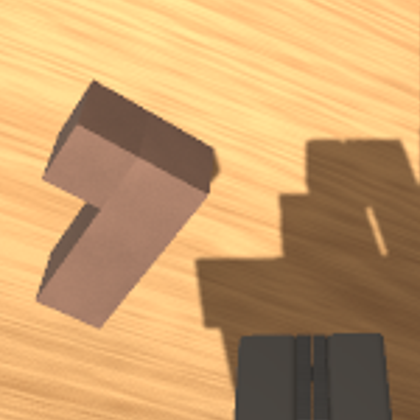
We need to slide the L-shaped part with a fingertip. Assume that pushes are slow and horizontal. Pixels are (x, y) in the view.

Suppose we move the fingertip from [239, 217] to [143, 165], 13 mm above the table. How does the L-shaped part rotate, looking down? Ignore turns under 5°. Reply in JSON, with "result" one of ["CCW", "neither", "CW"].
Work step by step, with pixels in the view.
In the view, it goes mostly left.
The center of mass is at [118, 209].
The push's line passes above the center of mass.
Pushing left, above the center of mass, turns it counterclockwise.
Answer: {"result": "CCW"}
